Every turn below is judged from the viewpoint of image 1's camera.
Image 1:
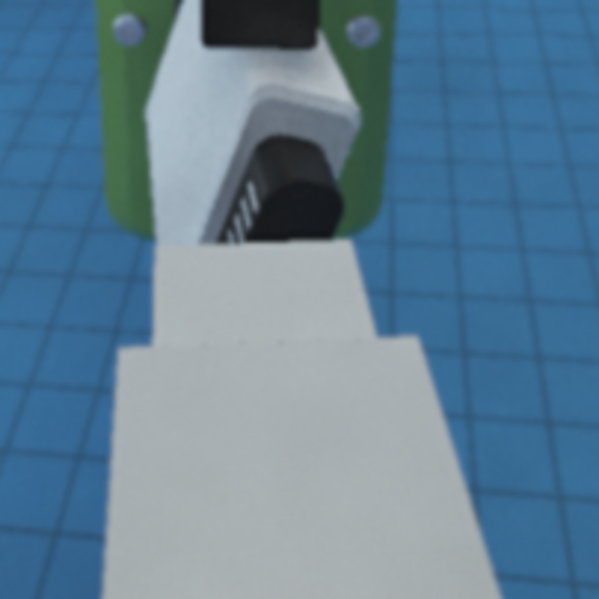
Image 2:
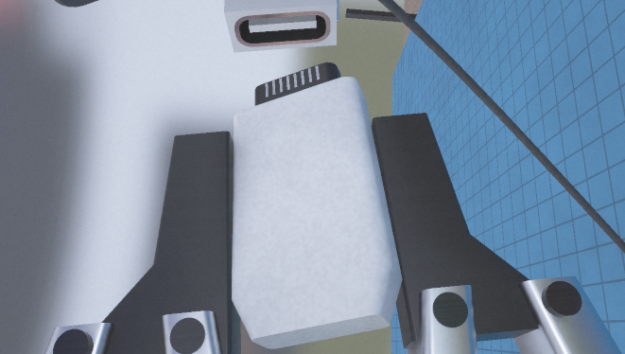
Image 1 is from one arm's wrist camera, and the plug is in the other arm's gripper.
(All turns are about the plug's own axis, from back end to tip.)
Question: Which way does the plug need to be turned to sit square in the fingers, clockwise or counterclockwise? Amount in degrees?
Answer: Counterclockwise, 19 degrees
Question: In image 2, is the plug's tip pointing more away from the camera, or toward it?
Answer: Away
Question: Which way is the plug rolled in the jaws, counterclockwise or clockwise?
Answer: Clockwise
